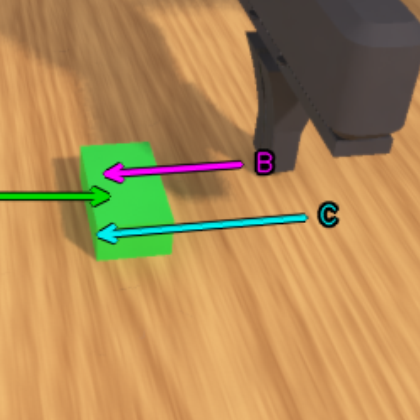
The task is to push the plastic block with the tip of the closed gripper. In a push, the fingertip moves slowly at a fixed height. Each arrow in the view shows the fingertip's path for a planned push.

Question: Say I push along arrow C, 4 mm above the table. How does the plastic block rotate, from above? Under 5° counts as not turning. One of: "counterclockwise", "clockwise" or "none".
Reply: clockwise

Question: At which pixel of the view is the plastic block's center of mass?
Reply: [124, 198]

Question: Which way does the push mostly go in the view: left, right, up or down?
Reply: left
